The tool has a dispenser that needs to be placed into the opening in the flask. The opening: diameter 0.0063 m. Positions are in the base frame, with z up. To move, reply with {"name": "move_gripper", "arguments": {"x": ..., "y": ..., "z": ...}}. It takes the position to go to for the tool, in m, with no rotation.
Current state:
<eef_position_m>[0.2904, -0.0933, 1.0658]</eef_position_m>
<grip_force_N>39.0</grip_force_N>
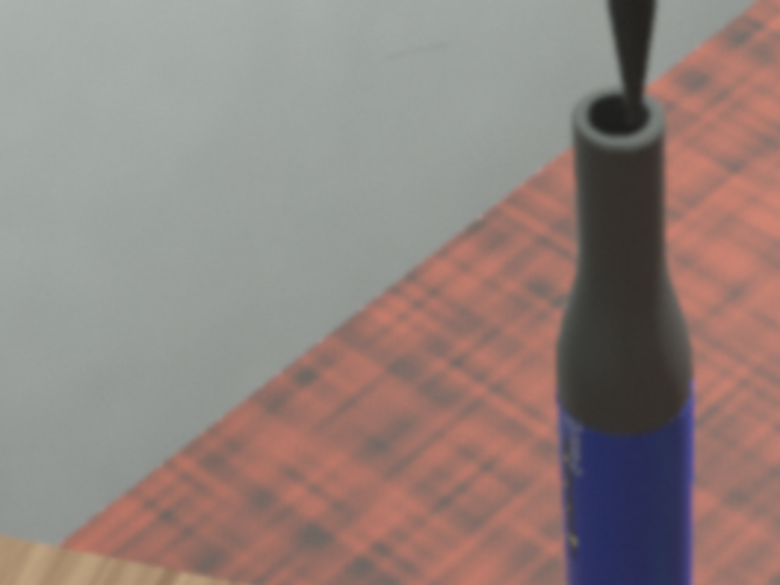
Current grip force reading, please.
39.0 N
